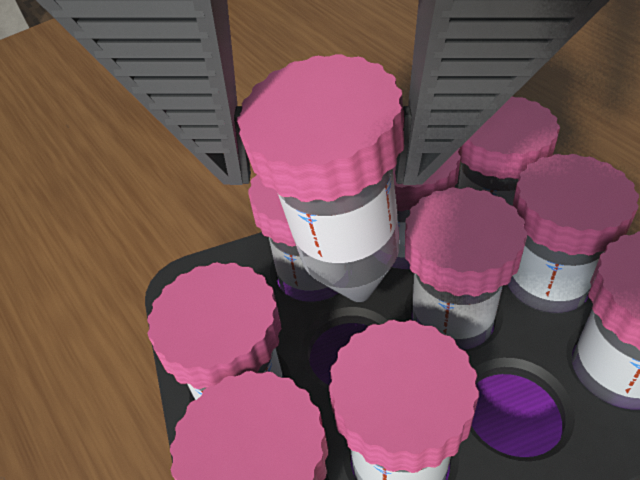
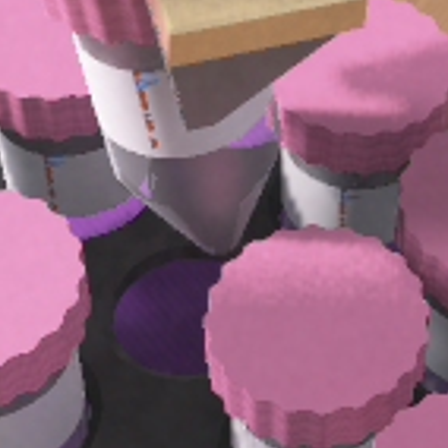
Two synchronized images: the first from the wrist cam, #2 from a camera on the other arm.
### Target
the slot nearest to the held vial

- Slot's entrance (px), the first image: (350, 347)
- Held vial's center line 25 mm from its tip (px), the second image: (196, 138)

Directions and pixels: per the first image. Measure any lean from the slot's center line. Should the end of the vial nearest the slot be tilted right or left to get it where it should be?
left

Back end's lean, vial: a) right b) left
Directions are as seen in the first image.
b
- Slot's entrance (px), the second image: (189, 301)
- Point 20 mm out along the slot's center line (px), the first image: (347, 311)
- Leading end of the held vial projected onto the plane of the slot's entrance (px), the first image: (362, 333)

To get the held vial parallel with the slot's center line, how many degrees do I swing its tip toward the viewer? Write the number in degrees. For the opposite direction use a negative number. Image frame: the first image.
5.7
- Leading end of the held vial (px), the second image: (219, 238)
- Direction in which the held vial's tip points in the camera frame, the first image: [0.17, 0.60, 0.78]

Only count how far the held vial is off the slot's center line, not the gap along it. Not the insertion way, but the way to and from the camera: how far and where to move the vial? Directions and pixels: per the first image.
5.1 mm closer to the camera

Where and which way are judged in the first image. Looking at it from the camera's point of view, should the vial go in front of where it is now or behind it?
front
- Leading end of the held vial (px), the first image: (359, 292)
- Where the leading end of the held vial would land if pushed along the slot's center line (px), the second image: (223, 311)
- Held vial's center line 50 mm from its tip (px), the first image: (334, 180)
